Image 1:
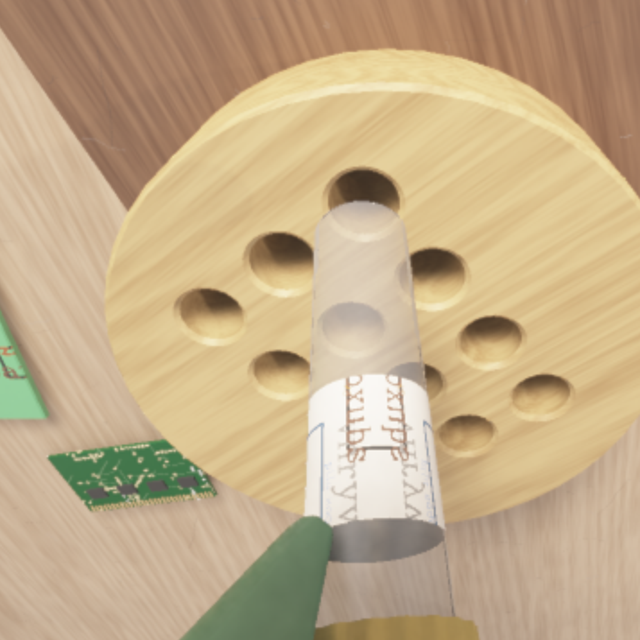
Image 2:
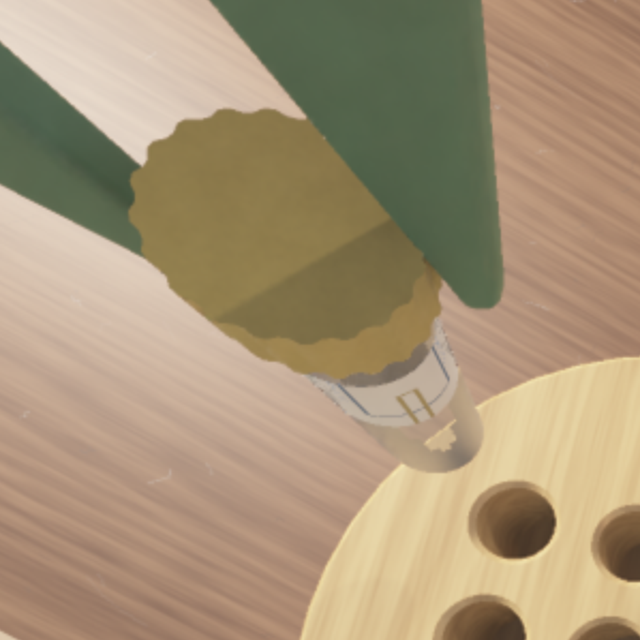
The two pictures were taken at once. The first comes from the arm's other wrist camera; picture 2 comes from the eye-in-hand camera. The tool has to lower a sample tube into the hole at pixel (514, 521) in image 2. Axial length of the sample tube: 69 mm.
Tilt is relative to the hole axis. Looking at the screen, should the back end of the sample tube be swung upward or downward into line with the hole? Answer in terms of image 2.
upward

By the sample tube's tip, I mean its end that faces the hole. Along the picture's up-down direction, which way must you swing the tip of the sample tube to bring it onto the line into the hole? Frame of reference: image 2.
Downward

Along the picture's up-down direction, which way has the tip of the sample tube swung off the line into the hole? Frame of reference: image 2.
Upward

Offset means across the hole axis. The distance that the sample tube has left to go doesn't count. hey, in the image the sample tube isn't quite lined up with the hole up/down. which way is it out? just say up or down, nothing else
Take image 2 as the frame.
up

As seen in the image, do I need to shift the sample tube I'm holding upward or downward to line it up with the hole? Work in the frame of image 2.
downward

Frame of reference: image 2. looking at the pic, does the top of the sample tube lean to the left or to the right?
right

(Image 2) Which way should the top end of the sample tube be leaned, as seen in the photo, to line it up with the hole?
Left

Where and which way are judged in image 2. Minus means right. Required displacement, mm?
-5 mm
